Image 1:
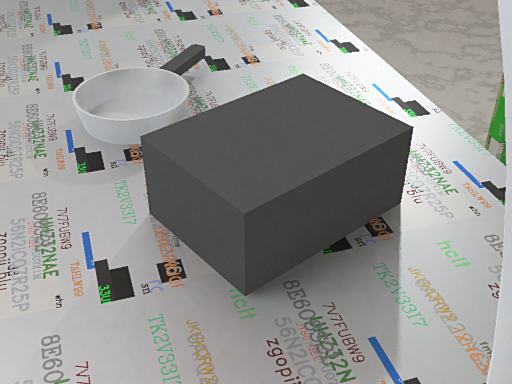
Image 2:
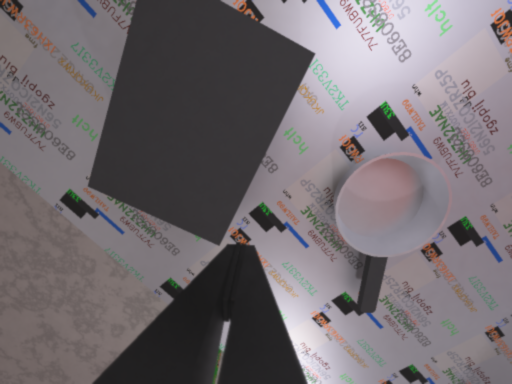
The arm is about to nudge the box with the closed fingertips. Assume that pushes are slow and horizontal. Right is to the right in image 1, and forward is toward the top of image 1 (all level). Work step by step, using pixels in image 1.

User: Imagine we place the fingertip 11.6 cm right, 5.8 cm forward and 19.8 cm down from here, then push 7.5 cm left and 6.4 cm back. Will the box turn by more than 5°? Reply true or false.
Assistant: Center of mass: (277, 171)
Path: (343, 129) to (281, 158)
Looking along the push, its line passes 5.0 cm right of the center of mass.
Pushing on the right turns it counterclockwise.
Answer: true
